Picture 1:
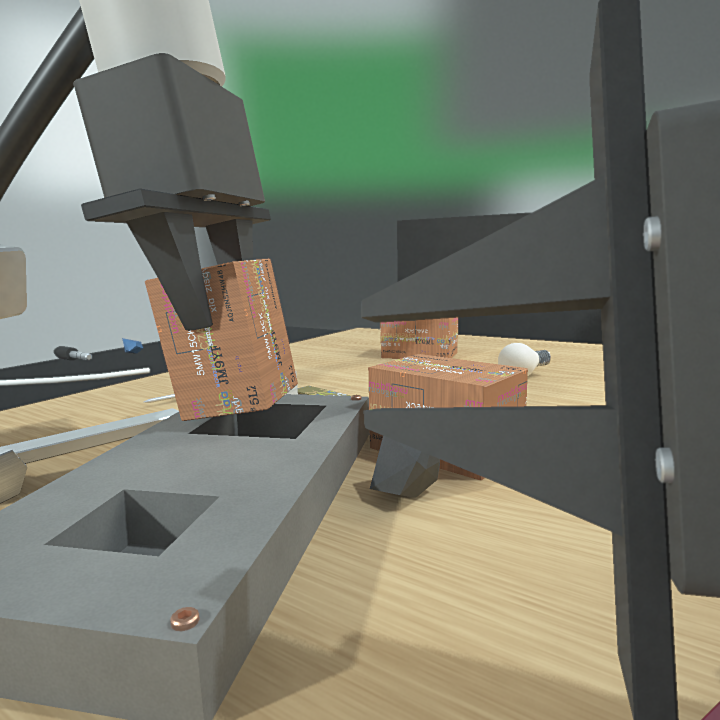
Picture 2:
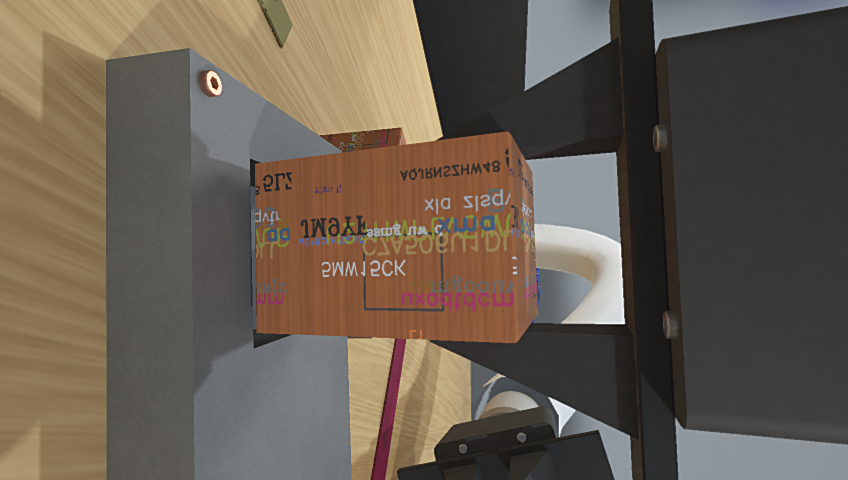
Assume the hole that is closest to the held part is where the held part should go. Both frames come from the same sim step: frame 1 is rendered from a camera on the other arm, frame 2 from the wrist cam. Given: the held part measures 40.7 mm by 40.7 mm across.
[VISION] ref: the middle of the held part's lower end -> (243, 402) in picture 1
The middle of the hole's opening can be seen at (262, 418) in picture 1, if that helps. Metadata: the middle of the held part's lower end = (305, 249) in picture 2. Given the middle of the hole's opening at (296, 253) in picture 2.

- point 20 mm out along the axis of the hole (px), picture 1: (259, 376)
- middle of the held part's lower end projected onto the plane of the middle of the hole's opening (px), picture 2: (281, 250)
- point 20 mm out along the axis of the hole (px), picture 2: (358, 250)
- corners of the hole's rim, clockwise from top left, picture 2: (249, 158), (325, 188), (329, 321), (253, 348)
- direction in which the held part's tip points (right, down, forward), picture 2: [-0.94, 0.04, 0.34]
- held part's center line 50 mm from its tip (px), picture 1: (217, 295)
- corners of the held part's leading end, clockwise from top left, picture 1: (183, 421), (224, 395), (296, 385), (267, 409)
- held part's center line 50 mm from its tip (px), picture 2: (476, 241)
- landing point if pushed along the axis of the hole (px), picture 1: (244, 417)

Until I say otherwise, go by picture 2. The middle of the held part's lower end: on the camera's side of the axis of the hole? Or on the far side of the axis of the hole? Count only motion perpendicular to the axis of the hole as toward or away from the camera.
camera's side

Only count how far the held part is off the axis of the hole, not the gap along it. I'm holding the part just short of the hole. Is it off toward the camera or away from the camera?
It's off toward the camera.

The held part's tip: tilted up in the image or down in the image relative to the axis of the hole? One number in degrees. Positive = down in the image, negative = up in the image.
0
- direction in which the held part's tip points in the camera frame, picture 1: [0.19, 0.97, 0.18]

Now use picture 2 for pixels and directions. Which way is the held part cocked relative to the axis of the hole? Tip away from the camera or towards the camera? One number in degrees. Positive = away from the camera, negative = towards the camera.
10

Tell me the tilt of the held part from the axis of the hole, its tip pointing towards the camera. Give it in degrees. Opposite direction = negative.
-10

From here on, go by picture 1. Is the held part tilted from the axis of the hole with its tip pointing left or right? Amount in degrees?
right, 9°
